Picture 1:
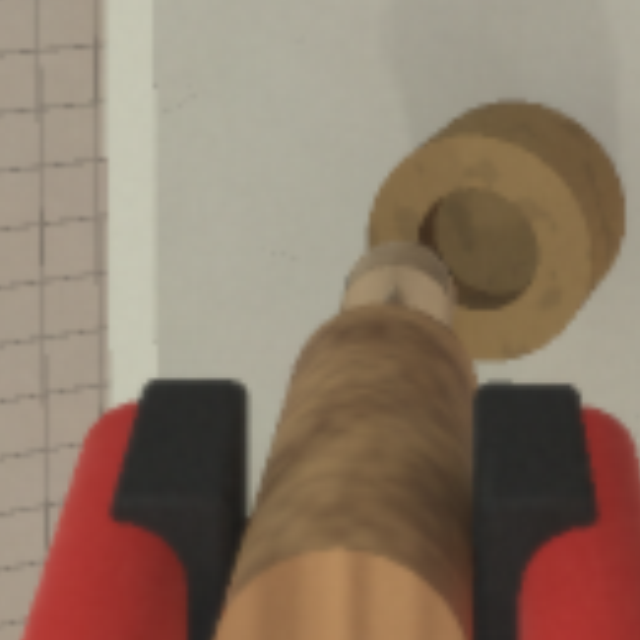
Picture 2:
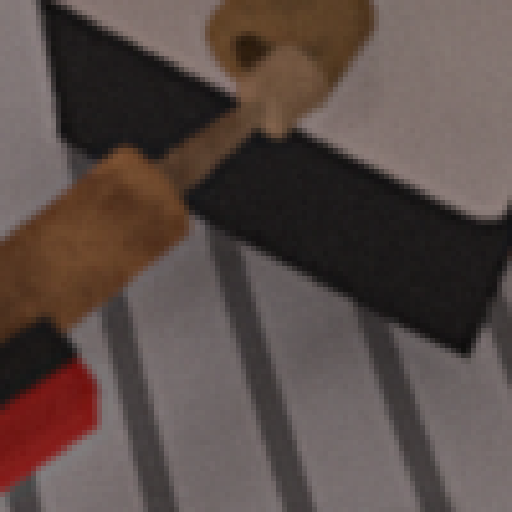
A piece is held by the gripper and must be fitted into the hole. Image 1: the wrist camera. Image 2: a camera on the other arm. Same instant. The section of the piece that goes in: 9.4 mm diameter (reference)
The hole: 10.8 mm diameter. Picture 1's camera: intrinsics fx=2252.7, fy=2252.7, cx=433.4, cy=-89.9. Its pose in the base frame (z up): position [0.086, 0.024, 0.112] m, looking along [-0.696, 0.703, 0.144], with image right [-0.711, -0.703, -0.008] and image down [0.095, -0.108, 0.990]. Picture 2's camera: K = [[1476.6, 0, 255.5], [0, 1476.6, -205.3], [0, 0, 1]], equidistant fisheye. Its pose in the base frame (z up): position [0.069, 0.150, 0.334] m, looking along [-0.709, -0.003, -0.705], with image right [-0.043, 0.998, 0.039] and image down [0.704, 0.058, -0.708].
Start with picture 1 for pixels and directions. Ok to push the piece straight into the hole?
No. Swing the piece's tail end 15 degrees to the left, pivoting on its tip. Move the piece 6 mm to the right and 4 mm toward the top of the picture. Then slide it straight in.
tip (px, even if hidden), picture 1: [400, 293]
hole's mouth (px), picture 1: [477, 249]
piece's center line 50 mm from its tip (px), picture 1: [365, 516]
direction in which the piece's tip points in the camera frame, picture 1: [0.03, -0.11, 0.99]
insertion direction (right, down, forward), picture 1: [0.29, -0.14, 0.95]
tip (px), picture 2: [304, 72]
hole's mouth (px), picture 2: [265, 62]
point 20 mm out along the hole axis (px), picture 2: [187, 167]
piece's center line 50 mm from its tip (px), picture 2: [10, 303]
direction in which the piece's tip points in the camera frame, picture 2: [0.72, -0.49, 0.49]
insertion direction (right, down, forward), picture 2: [0.51, -0.59, 0.62]
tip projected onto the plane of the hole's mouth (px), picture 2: [308, 65]
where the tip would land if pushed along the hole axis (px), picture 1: [404, 289]
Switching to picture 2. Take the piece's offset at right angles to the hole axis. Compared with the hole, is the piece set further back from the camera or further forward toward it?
Further forward
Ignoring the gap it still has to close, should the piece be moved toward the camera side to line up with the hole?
No
